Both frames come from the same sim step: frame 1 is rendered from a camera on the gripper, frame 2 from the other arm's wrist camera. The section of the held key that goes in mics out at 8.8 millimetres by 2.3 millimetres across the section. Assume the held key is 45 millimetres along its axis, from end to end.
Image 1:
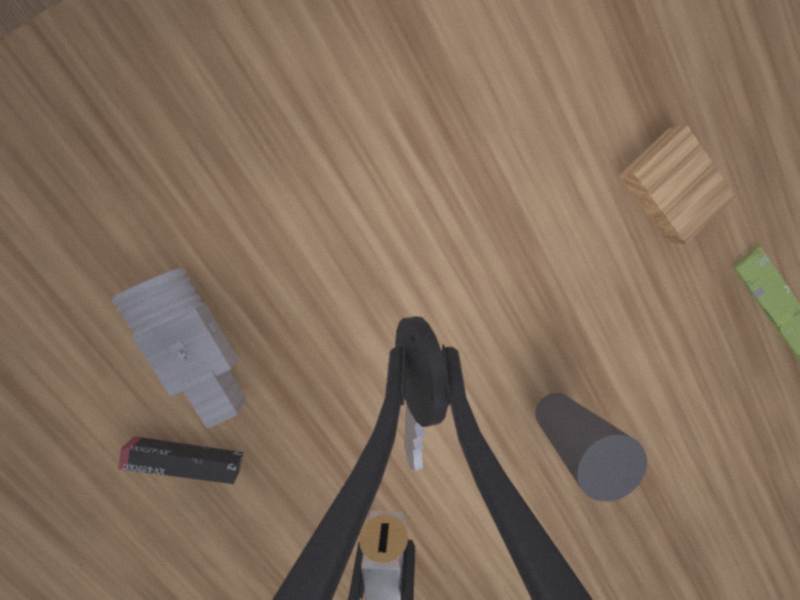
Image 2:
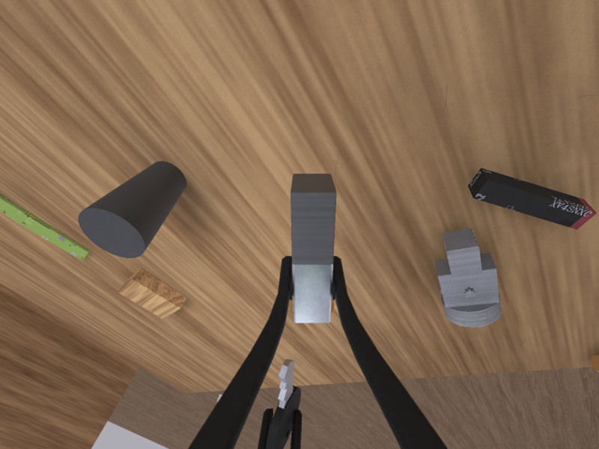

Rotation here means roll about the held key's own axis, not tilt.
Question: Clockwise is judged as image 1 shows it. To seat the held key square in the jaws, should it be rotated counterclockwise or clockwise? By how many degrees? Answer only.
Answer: 21.1° clockwise

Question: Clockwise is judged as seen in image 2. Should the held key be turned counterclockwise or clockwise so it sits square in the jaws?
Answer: Counterclockwise

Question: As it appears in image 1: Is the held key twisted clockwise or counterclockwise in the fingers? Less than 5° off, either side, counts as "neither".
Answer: Counterclockwise

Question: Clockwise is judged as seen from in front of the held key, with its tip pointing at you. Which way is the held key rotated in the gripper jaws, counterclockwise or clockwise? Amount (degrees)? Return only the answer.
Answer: 21.1° clockwise
